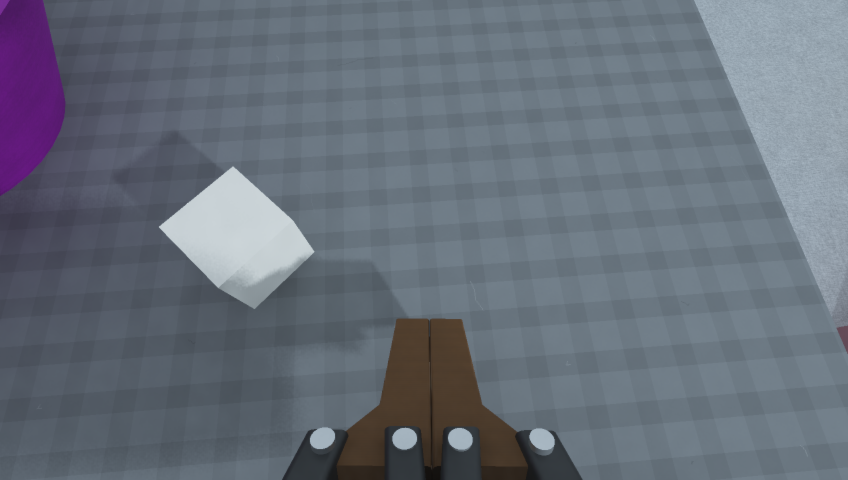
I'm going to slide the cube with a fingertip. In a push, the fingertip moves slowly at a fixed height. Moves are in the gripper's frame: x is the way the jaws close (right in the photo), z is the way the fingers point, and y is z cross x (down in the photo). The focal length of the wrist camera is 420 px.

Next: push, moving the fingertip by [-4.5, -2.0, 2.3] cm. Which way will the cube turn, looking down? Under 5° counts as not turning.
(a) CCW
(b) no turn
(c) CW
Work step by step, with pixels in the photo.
The push goes from [428, 338] to [281, 234].
In the photo, it goes mostly left.
The center of mass is at [244, 240]. Projected to the push's height, it's at [240, 236].
The push's line passes above the center of mass.
Pushing left, above the center of mass, turns it counterclockwise.
Answer: a
